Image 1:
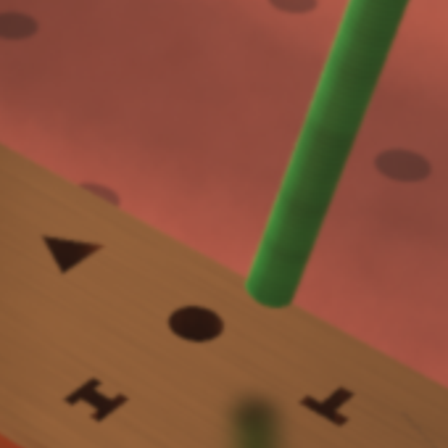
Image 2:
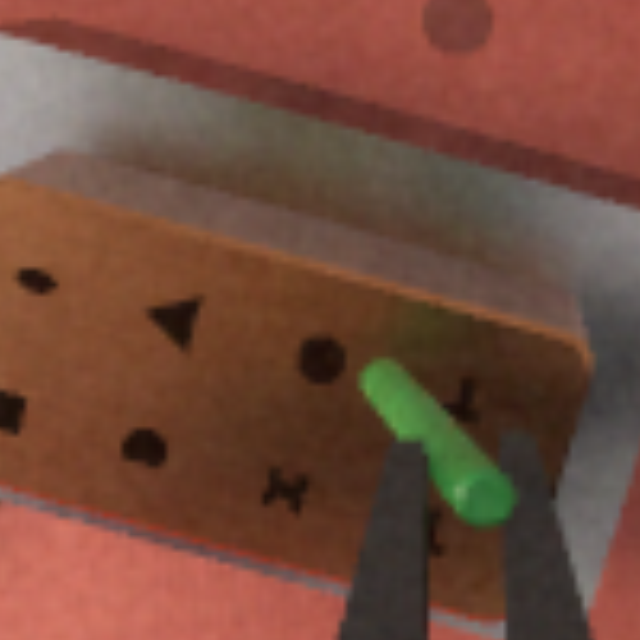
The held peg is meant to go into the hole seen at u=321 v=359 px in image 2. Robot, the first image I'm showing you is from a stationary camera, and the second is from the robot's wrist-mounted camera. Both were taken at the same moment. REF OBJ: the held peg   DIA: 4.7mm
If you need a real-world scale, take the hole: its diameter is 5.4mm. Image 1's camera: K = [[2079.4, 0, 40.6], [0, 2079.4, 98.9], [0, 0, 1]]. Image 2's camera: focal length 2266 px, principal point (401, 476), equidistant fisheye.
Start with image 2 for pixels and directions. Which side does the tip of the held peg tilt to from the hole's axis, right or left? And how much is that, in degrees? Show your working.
Tip at (383, 380)
50 mm back along its center line: (457, 467)
If it were straight, that would be at (354, 490)
The difference has a component of 102.6 px right
At about 12.13 px/mm, that's 102.6 / 12.13 = 8.5 mm
Its tail end leans asin(8.5 / 50) = 10° that way, so its tip points left
So: Left, 10°
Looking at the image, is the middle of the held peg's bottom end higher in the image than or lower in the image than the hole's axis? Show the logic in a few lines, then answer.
Tip at (383, 380), hole at (321, 359)
Gap along the axis ≈ 6.9 mm
Pushed straight in, it lands at (386, 368)
Its miss has a component of 8.5 px down in the image
Scale that way ≈ 9.2 px/mm
Offset = 8.5 / 9.2 = 0.9 mm
So: Lower
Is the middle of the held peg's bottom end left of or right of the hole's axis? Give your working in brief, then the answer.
Tip at (383, 380), hole at (321, 359)
Gap along the axis ≈ 6.9 mm
Pushed straight in, it lands at (386, 368)
Its miss has a component of 64.7 px right
Scale that way ≈ 9.33 px/mm
Offset = 64.7 / 9.33 = 6.9 mm
So: Right
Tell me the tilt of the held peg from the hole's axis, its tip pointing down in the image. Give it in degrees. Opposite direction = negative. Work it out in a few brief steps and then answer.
Tip at (383, 380)
50 mm back along its center line: (457, 467)
If it were straight, that would be at (354, 490)
The difference has a component of 22.2 px up in the image
At about 11.83 px/mm, that's 22.2 / 11.83 = 1.9 mm
Its tail end leans asin(1.9 / 50) = 2° that way, so its tip points down in the image
So: 2
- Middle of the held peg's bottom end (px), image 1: (268, 295)
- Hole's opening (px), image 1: (195, 323)
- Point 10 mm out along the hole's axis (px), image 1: (205, 241)
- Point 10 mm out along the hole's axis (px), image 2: (314, 376)
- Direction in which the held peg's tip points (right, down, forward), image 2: [-0.13, -0.18, 0.97]
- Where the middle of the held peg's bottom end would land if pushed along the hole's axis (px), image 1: (260, 352)
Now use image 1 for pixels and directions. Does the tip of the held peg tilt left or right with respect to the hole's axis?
Left
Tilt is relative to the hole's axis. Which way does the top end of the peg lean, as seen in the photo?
Right
